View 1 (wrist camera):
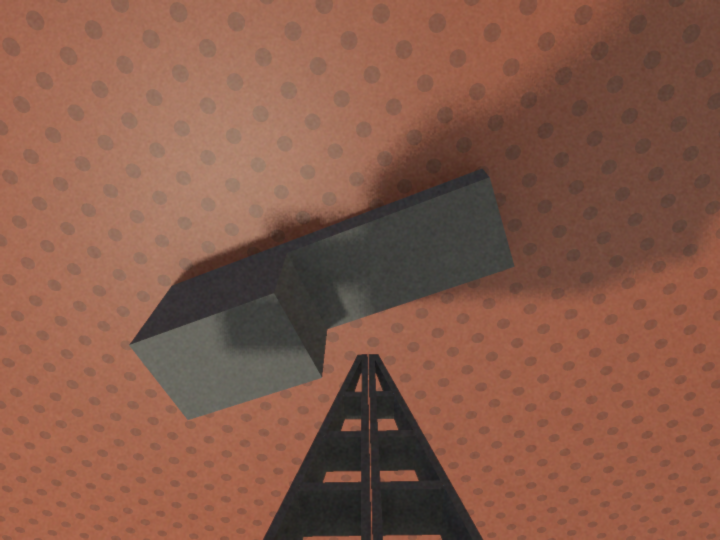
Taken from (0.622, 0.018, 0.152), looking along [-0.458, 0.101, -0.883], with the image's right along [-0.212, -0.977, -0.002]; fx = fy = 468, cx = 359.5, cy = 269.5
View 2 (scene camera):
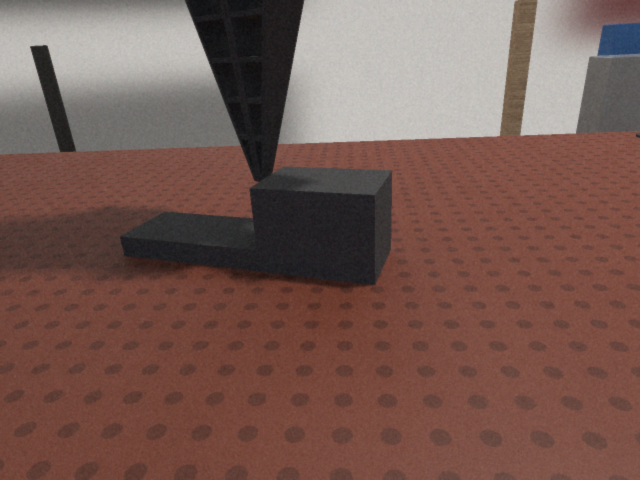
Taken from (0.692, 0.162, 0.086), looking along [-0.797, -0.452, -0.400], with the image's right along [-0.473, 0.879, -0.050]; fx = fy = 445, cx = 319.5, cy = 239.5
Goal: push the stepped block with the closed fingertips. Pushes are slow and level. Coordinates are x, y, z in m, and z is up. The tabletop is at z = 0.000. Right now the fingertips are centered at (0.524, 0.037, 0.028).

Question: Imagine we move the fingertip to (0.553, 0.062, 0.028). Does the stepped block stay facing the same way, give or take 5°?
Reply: Yes

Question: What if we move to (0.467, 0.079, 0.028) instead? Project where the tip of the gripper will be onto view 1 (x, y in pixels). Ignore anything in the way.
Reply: (294, 487)

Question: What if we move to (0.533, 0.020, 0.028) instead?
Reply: (413, 327)

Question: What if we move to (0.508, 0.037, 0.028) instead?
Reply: (377, 393)

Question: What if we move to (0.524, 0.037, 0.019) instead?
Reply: (367, 343)
